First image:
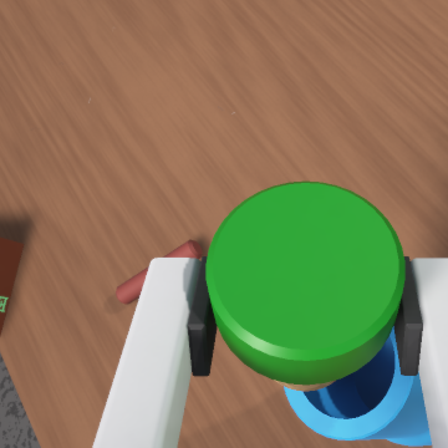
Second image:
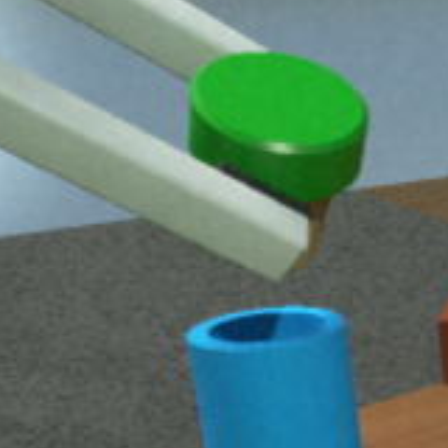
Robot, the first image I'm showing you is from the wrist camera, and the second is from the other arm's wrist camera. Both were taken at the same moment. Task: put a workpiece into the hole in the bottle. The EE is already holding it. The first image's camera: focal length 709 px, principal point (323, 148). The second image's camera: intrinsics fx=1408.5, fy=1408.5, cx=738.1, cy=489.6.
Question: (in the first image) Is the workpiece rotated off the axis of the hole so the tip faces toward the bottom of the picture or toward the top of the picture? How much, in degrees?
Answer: 21° down
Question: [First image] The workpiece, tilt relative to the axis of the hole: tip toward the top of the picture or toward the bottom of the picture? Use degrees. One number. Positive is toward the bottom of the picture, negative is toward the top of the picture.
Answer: 21
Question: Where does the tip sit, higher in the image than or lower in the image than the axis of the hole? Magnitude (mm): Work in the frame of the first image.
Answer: 2 mm higher
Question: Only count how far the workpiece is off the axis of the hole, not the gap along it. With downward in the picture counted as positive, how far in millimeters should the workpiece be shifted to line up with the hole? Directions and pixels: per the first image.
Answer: +2 mm
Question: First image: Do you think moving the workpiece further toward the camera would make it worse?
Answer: No
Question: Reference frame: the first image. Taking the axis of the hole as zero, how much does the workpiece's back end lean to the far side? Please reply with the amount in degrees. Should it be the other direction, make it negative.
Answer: -22
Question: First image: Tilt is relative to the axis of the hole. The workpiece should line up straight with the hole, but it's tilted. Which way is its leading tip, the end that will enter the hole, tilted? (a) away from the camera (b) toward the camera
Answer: a
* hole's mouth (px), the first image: (344, 361)
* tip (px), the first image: (305, 343)
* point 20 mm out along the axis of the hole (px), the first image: (294, 352)
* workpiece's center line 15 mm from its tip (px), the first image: (305, 305)
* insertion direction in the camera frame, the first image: [0.41, 0.33, 0.85]
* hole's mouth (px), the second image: (266, 326)
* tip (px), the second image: (266, 244)
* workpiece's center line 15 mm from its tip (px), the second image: (274, 171)
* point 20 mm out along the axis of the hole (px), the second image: (248, 210)
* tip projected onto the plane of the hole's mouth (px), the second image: (278, 324)
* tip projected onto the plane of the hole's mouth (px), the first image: (339, 351)
